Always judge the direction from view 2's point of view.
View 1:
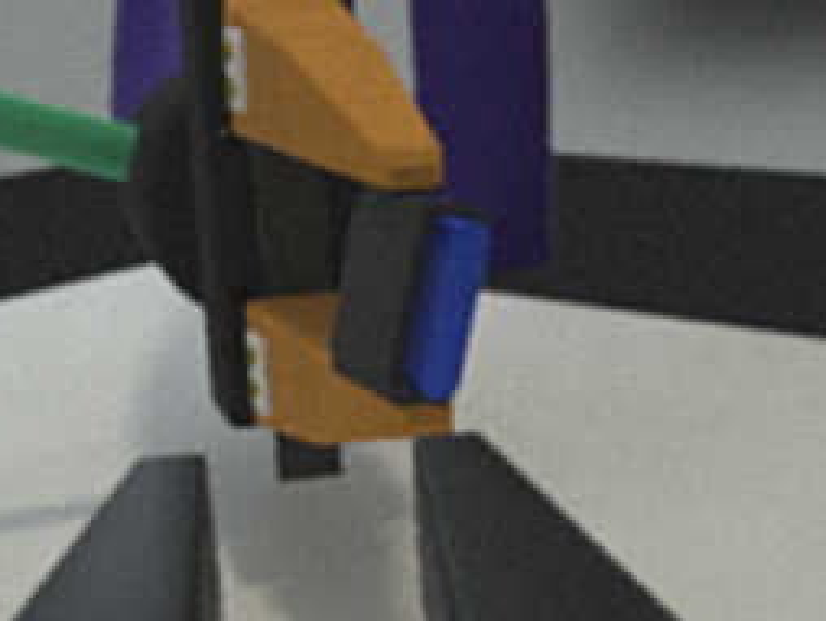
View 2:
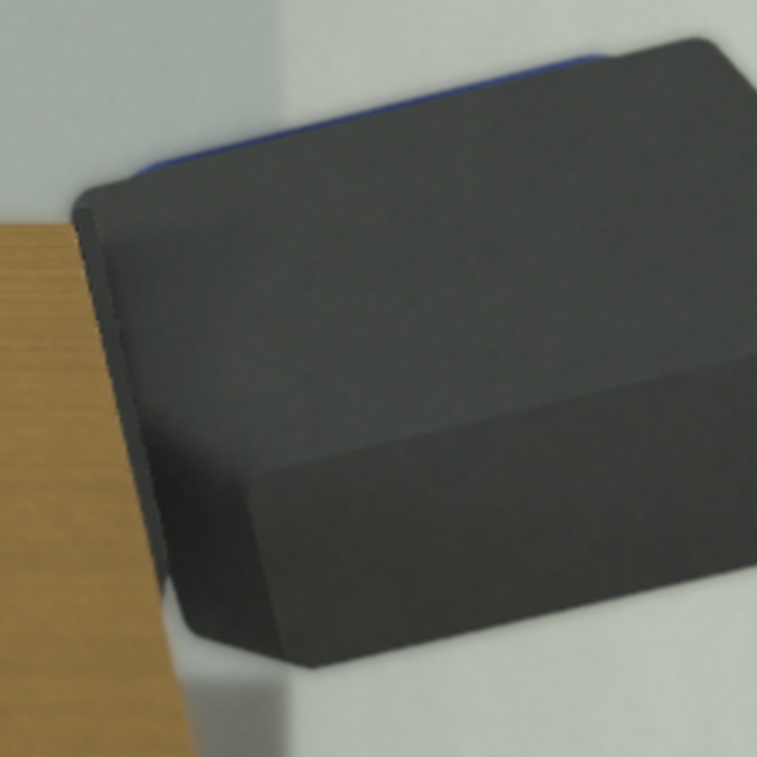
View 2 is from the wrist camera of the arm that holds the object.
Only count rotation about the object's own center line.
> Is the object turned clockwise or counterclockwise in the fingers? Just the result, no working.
Counterclockwise
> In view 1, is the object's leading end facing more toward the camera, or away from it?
Toward
